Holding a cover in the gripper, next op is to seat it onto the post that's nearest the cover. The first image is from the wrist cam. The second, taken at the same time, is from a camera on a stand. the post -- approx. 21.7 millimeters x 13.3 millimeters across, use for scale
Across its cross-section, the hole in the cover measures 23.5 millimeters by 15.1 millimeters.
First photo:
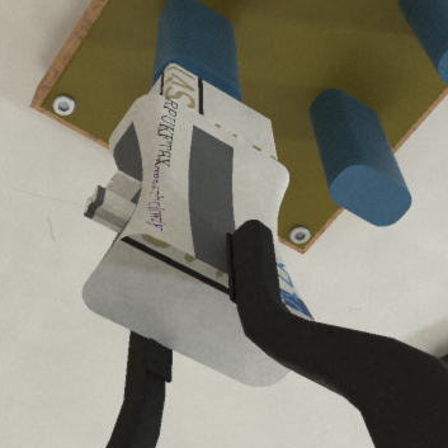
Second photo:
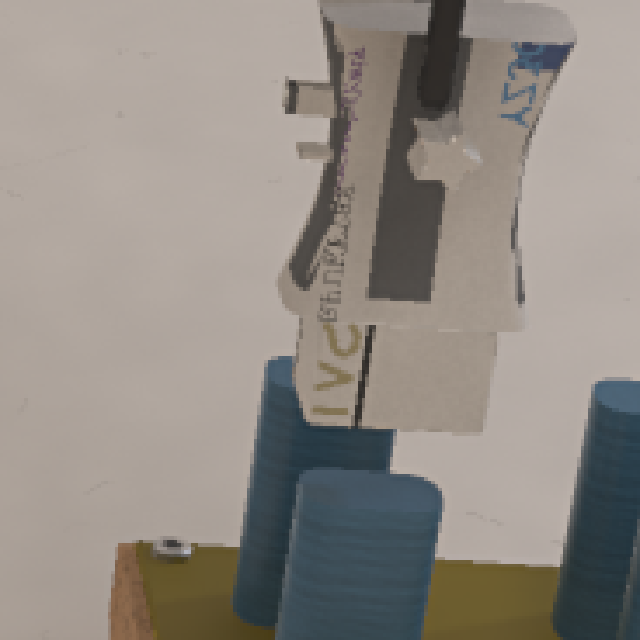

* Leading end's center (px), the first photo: (200, 122)
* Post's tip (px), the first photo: (196, 94)
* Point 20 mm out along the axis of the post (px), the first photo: (196, 137)
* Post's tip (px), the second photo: (371, 490)
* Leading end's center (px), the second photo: (386, 404)
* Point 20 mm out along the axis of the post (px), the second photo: (390, 369)
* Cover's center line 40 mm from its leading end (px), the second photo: (425, 155)
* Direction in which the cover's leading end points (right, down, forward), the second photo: [-0.12, 0.88, 0.45]
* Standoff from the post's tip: 14.0 mm
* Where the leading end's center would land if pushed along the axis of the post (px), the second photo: (373, 488)
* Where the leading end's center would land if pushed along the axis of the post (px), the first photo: (199, 93)
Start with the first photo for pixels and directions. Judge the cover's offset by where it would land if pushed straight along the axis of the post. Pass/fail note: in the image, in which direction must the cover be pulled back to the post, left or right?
Left
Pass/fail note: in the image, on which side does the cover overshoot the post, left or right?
Right
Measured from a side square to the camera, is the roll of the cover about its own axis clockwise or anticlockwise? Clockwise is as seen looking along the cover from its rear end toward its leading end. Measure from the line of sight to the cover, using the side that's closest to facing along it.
Clockwise
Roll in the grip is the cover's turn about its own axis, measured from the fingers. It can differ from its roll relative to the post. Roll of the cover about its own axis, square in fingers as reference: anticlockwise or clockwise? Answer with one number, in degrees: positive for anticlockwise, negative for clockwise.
9
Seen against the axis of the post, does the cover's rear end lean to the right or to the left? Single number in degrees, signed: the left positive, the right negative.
0
